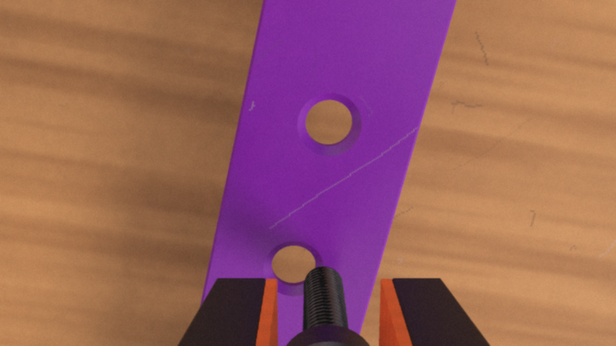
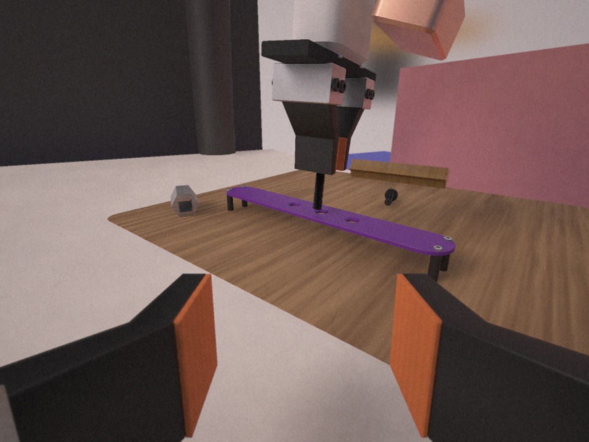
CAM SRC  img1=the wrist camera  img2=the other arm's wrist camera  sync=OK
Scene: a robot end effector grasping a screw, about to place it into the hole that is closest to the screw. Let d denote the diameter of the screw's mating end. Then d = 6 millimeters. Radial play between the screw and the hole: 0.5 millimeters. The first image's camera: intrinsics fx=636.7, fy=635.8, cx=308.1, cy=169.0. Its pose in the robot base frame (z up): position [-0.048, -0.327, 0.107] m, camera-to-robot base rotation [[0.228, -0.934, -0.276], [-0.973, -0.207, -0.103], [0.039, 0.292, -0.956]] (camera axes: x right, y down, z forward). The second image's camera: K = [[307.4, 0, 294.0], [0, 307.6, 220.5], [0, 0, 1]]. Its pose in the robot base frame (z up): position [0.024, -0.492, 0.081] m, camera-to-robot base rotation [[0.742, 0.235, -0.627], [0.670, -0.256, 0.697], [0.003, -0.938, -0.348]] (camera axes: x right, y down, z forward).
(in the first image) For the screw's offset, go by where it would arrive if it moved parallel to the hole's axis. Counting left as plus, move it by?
4 mm

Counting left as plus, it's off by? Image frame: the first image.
-4 mm

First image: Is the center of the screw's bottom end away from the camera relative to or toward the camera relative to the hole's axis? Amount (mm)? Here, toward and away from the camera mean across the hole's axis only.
away, 1 mm

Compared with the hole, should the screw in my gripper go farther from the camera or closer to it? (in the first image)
It should go closer to the camera.

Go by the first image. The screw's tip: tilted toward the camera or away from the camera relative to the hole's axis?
away

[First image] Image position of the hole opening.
(293, 269)

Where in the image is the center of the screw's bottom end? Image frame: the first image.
(323, 283)

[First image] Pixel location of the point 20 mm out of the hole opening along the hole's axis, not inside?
(296, 339)

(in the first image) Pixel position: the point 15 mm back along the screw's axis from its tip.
(325, 331)

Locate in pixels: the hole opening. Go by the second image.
(321, 211)

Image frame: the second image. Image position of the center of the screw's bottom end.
(317, 208)

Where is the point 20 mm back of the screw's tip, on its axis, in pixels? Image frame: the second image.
(320, 177)

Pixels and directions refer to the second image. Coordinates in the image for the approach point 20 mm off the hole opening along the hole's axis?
(322, 181)

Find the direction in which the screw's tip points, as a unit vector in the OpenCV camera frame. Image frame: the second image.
[-0.07, 0.94, 0.34]

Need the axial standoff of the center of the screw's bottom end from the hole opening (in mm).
3 mm

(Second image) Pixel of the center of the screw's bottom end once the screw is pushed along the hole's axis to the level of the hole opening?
(317, 213)

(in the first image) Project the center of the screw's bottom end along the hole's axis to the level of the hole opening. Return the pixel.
(321, 274)
